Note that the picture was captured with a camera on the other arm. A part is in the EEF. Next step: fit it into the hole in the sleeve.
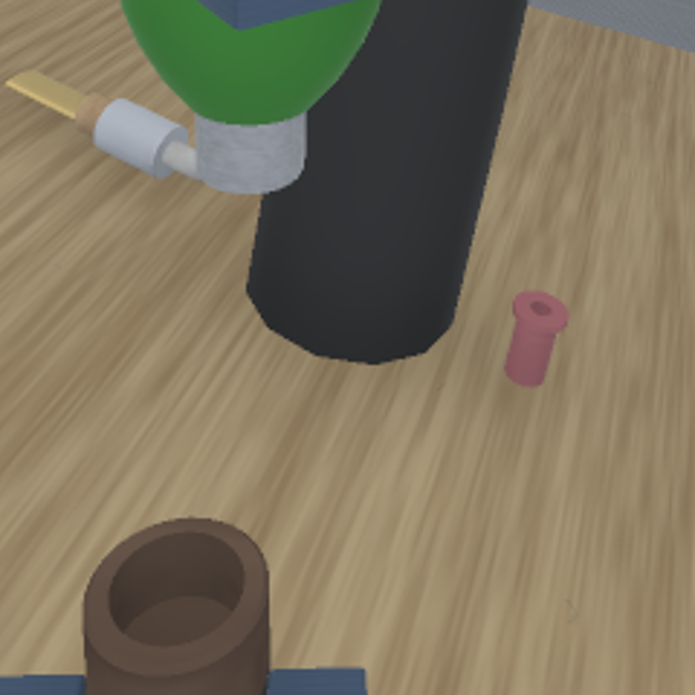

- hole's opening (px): (177, 586)
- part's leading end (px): (250, 167)
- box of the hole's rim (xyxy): [108, 531, 244, 646]
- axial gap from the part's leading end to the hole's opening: 24 mm
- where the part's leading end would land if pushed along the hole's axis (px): (253, 445)
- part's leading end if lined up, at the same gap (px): (166, 272)
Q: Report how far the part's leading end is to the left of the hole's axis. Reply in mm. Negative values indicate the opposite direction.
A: -6
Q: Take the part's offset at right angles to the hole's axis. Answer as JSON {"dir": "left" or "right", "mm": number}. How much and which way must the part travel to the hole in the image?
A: {"dir": "left", "mm": 6}
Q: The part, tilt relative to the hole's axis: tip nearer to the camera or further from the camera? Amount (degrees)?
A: 1° nearer
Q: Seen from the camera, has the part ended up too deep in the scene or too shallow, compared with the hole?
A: Too deep
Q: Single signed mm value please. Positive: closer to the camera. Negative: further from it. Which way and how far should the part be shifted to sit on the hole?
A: 12
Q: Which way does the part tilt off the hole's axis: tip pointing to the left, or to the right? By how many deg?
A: 2° left
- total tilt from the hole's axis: 2°
